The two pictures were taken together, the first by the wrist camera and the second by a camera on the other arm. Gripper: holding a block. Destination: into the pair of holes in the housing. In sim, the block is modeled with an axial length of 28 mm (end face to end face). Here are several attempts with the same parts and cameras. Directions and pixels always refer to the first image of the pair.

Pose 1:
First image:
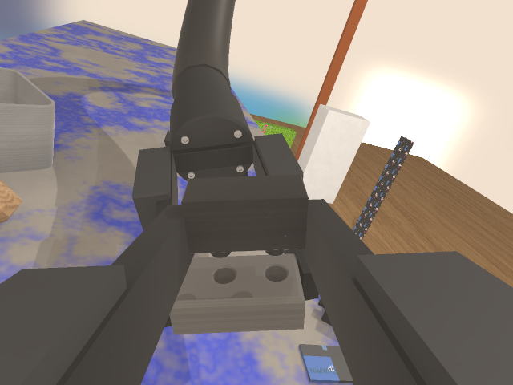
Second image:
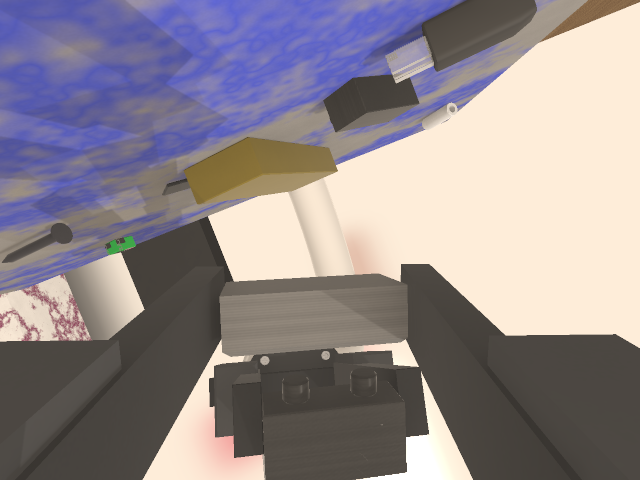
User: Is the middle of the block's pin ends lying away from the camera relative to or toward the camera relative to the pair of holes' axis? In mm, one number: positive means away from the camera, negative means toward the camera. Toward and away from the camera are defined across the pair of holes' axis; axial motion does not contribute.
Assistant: 0
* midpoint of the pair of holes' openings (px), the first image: [250, 273]

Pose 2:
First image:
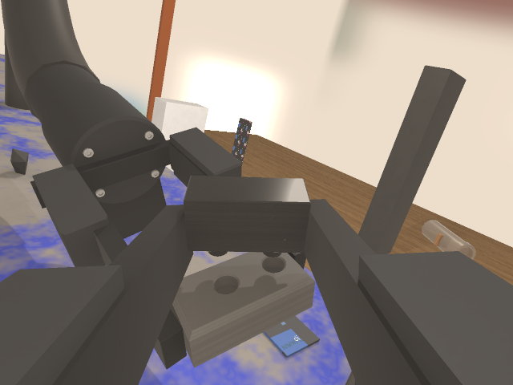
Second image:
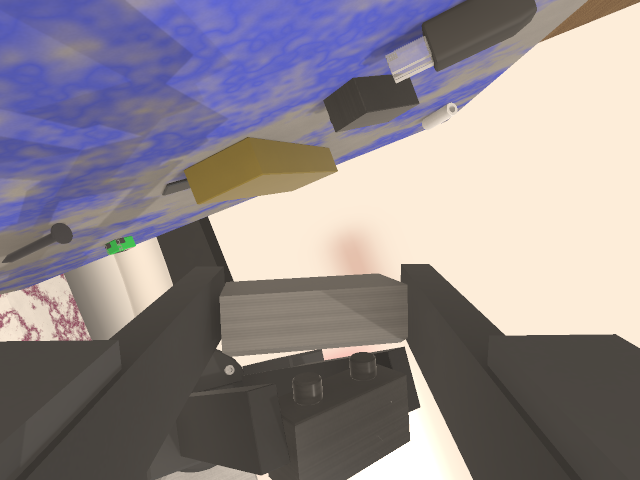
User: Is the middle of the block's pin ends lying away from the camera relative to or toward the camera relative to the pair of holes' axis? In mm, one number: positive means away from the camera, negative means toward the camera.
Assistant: 5
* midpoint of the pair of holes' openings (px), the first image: [250, 273]

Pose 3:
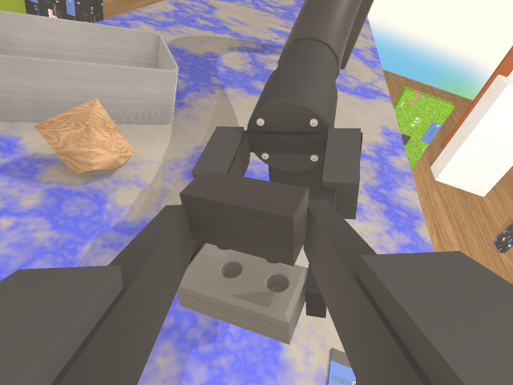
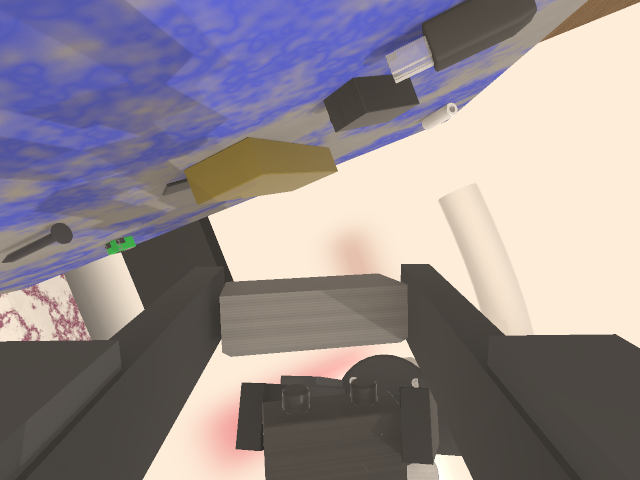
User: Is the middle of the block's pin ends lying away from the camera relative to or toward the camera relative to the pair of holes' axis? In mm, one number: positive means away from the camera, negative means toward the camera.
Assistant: 0
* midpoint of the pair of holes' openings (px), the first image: [253, 275]

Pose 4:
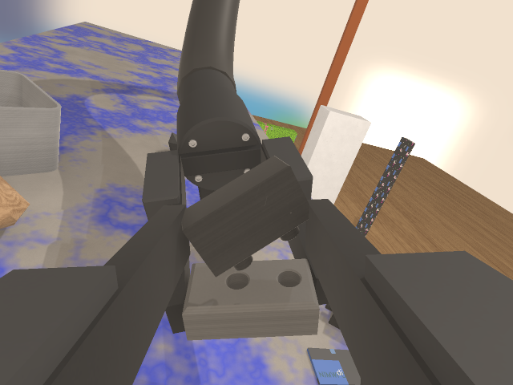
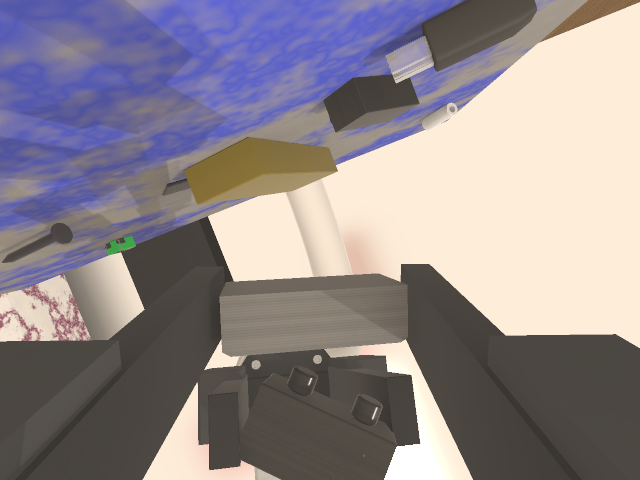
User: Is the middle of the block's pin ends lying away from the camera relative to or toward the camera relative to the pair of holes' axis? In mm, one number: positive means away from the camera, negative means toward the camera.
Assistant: 1
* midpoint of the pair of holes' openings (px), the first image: [263, 278]
